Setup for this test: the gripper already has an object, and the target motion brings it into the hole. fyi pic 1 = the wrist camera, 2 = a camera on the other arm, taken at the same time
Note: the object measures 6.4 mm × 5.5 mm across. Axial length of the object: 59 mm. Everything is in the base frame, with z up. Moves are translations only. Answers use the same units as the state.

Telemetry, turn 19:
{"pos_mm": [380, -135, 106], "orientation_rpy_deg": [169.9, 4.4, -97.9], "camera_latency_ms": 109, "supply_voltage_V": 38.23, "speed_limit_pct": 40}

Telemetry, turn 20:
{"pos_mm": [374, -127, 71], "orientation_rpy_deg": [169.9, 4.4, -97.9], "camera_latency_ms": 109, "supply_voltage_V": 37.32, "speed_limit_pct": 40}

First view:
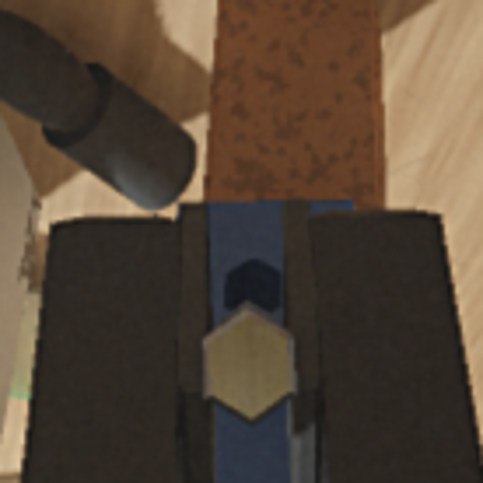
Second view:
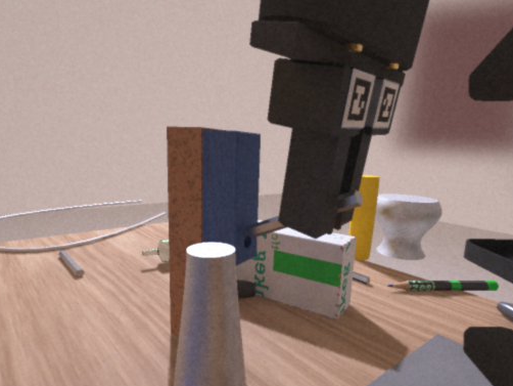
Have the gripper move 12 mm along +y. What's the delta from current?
[0, 12, 0]
